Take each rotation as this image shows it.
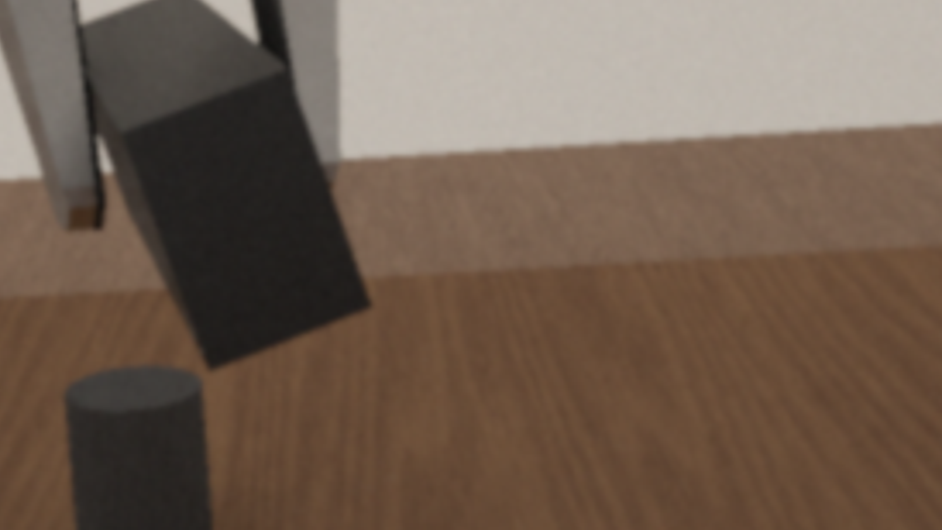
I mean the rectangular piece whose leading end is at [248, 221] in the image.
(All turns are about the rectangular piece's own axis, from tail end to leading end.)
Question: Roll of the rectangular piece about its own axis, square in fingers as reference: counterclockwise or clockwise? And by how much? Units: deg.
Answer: 16° counterclockwise
